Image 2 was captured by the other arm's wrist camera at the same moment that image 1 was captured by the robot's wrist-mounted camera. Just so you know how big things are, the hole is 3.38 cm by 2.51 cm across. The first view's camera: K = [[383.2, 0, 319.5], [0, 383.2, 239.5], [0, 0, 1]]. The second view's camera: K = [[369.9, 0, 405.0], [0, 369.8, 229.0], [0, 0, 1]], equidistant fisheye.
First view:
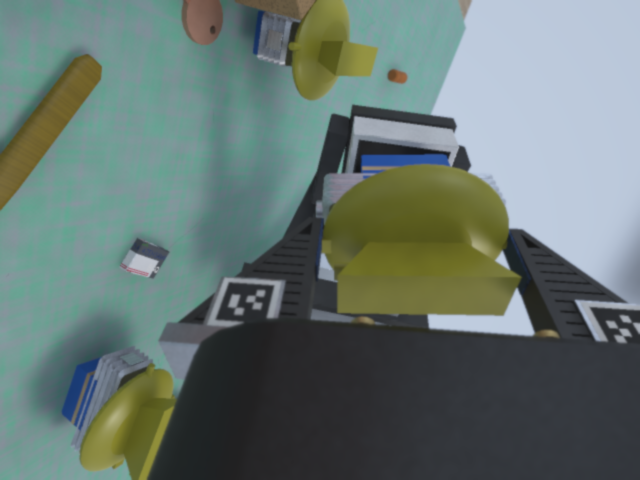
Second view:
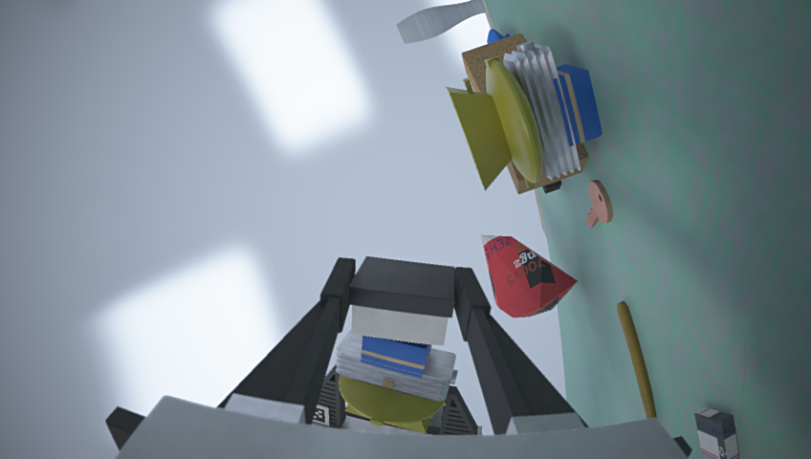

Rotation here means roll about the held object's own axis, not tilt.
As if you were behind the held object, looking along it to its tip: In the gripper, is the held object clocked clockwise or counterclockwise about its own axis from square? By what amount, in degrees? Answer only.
2° counterclockwise
